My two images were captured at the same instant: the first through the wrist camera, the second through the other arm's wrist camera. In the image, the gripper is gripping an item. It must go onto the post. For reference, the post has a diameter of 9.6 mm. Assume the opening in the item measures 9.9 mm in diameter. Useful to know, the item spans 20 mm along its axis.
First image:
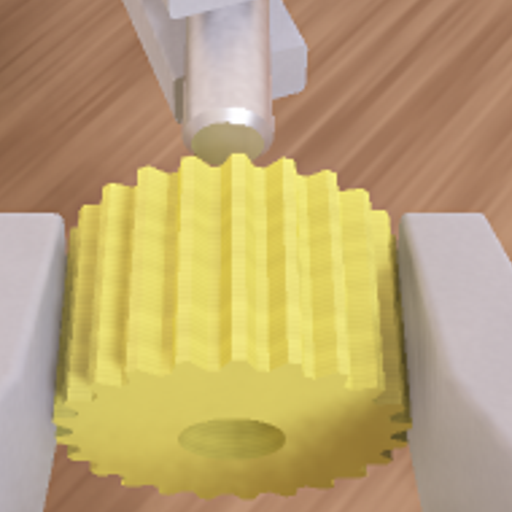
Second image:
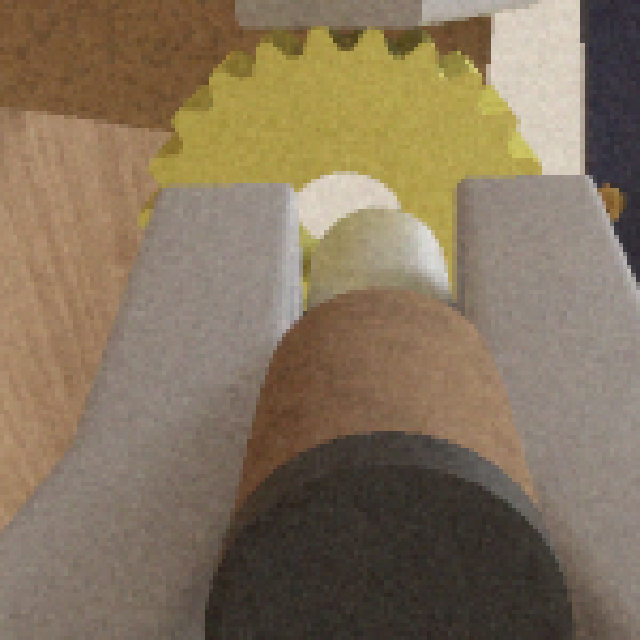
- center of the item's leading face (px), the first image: [232, 253]
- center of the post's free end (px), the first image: [227, 144]
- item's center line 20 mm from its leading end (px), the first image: [232, 438]
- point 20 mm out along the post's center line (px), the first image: [227, 311]
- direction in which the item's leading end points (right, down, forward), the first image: [0.00, -0.81, 0.58]
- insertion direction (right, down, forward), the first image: [0.00, -0.81, 0.59]
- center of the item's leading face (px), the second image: [345, 234]
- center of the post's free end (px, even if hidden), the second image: [378, 270]
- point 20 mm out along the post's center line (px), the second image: [376, 221]
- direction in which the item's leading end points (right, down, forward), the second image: [0.01, 0.13, -0.99]
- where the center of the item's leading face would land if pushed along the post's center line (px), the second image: [343, 264]
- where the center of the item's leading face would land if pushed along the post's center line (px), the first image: [232, 159]

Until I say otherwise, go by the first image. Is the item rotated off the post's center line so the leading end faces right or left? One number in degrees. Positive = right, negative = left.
0

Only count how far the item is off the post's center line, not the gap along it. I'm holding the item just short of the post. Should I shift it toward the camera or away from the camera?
I should shift it toward the camera.

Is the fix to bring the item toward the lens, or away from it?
Toward the lens, 2.5 mm.

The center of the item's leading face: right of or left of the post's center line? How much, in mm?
right, 0.5 mm

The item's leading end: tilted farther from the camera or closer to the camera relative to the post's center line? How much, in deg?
0°
